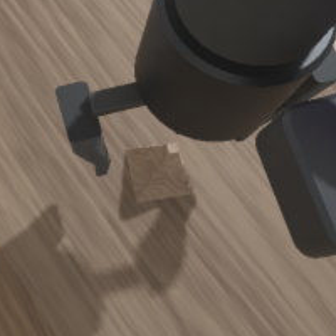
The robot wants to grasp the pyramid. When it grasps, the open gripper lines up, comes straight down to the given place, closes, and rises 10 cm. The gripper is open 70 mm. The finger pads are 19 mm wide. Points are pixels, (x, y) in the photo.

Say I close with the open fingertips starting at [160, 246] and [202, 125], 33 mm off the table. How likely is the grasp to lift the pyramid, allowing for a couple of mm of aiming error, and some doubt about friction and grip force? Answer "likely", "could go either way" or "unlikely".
unlikely
